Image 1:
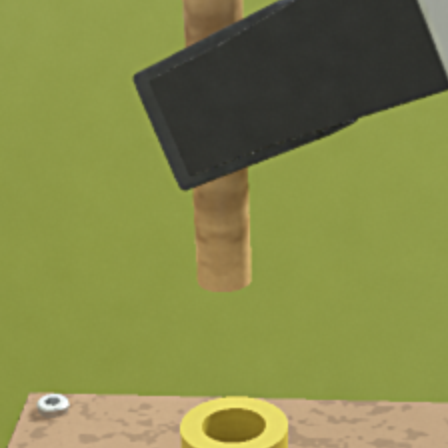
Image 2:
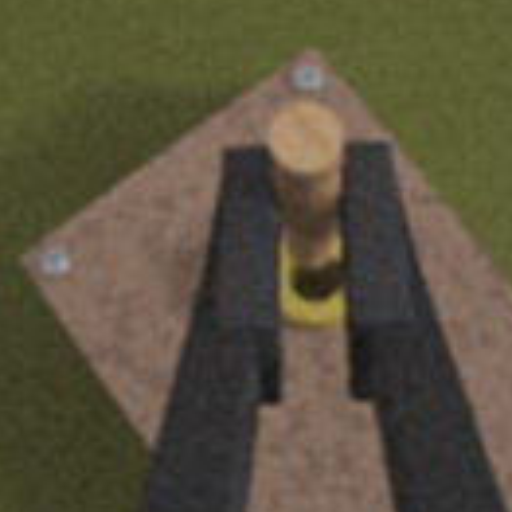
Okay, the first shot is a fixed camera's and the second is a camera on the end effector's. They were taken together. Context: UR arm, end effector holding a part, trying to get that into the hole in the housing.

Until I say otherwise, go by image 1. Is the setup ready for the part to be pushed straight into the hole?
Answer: Yes. It's lined up and straight, so slide it straight in.
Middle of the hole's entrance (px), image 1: (233, 425)
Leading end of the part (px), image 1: (224, 279)
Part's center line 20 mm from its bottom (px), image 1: (218, 144)
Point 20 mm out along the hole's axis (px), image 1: (228, 306)
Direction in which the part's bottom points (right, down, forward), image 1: [0.08, 0.84, 0.54]
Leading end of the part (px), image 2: (310, 243)
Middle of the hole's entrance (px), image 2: (315, 276)
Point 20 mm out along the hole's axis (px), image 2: (314, 250)
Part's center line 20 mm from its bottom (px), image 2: (308, 208)
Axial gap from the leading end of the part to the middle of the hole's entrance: 24.5 mm
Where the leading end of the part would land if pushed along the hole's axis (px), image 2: (311, 276)
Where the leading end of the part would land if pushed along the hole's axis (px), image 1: (230, 427)
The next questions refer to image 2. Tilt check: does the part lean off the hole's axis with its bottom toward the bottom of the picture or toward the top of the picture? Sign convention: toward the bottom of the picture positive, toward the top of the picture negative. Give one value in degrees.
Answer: 0
